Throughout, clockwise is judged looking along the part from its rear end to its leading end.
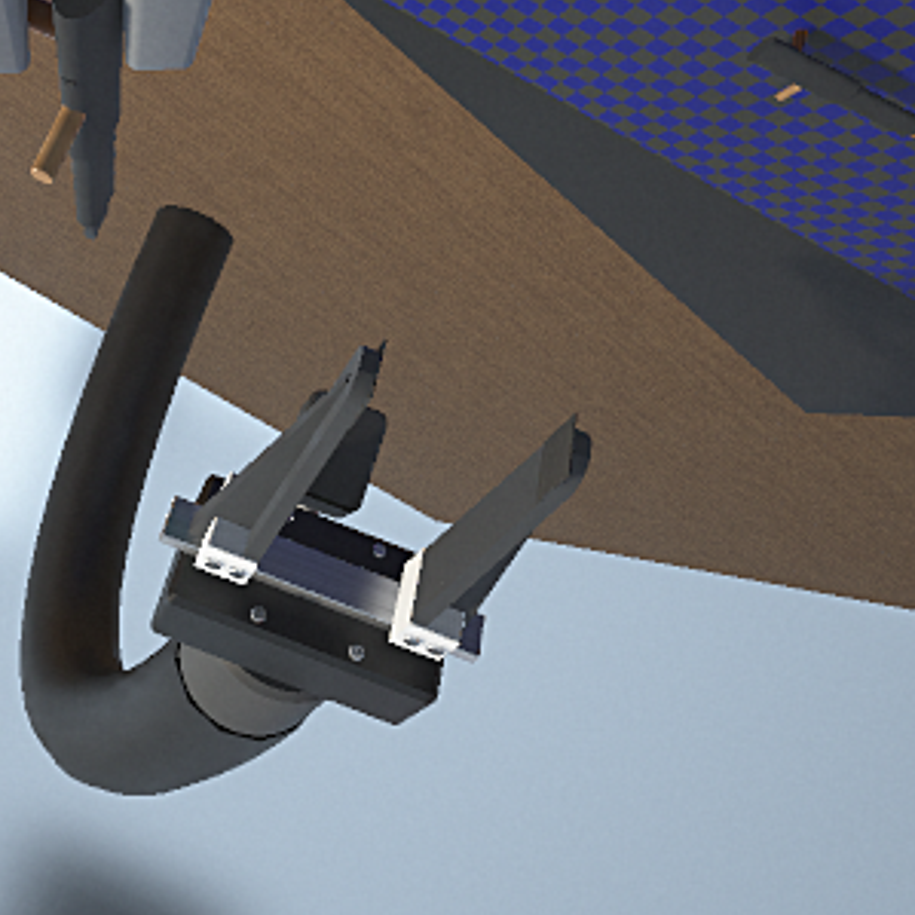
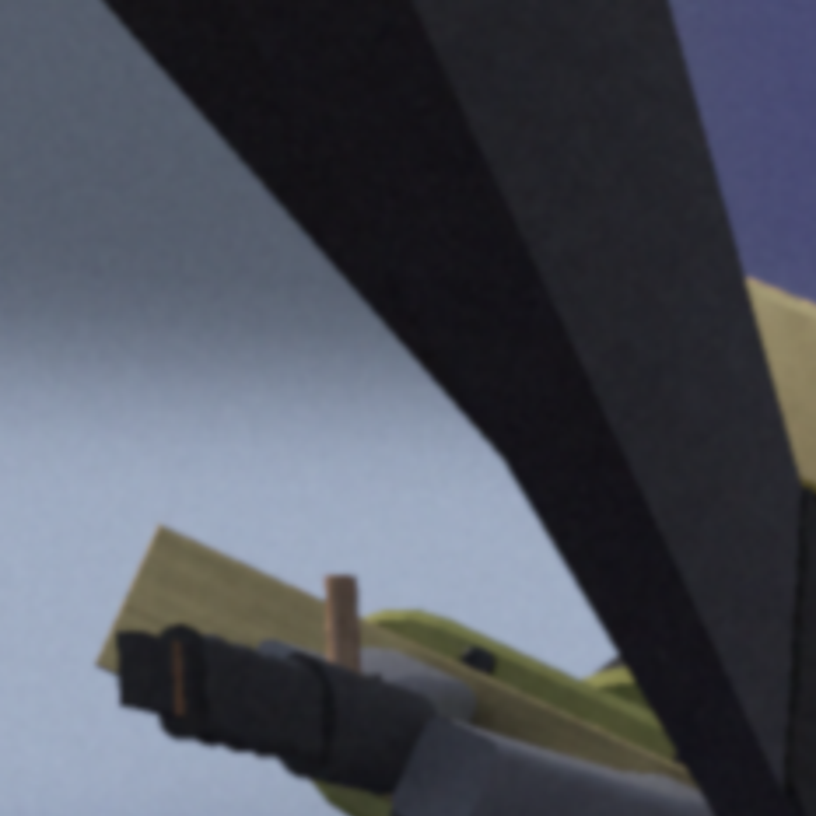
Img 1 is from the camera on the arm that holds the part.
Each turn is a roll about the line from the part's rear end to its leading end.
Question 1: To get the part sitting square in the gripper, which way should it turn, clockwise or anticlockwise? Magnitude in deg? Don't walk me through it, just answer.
27° anticlockwise
